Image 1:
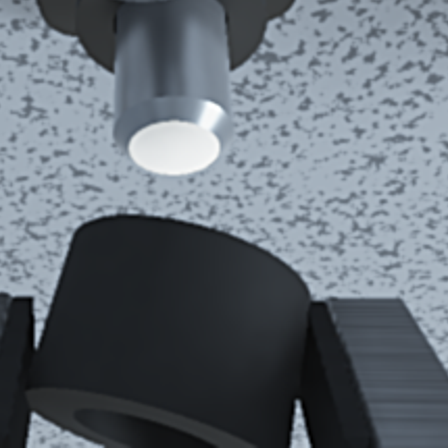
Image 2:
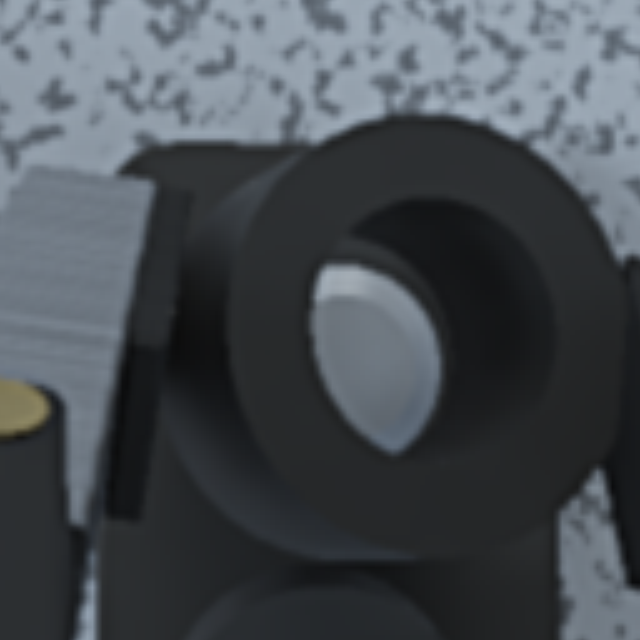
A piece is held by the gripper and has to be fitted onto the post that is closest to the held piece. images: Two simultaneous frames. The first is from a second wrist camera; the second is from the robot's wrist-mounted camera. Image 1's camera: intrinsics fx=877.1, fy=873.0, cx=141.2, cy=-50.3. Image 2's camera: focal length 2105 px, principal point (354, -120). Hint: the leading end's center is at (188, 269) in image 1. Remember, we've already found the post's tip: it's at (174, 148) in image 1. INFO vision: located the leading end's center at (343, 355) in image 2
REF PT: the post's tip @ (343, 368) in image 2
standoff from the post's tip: 14 mm
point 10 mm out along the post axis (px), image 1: (176, 226)
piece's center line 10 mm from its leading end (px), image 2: (398, 338)
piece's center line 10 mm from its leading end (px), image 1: (166, 368)
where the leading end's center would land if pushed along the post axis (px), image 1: (184, 153)
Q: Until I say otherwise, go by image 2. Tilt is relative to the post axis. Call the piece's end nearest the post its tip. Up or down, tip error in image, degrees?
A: Down 6°
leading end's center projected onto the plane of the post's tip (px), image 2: (327, 352)
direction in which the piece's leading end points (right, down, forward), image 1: [0.25, -0.75, 0.61]
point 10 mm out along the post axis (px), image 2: (355, 371)
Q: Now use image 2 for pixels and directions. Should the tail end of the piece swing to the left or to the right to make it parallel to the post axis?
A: left
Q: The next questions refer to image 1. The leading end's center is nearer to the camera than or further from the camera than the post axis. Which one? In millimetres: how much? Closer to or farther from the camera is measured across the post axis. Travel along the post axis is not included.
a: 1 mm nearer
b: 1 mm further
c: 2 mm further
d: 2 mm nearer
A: b
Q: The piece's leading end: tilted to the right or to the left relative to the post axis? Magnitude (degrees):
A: 15 degrees right
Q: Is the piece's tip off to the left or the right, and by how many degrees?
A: The right, 15°
